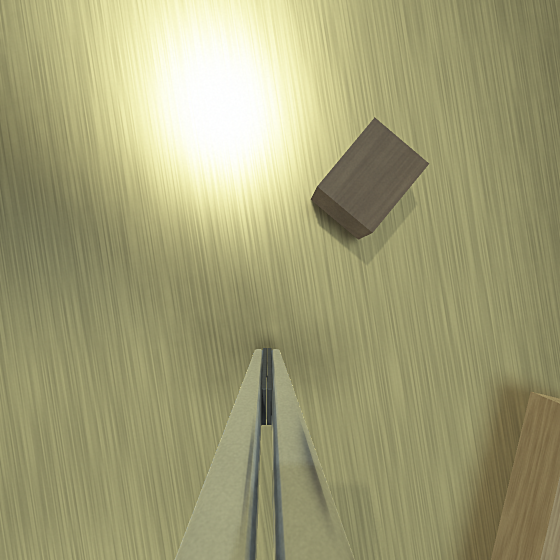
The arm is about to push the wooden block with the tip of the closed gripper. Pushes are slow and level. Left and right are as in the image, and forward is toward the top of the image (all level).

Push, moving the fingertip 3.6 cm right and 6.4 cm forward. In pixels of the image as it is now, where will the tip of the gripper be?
(351, 210)

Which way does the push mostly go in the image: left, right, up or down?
up

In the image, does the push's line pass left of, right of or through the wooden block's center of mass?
Through it

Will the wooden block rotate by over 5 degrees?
No

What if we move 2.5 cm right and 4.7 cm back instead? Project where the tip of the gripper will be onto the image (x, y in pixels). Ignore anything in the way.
(327, 474)

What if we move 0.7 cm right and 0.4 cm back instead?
(284, 371)

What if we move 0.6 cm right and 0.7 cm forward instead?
(282, 345)
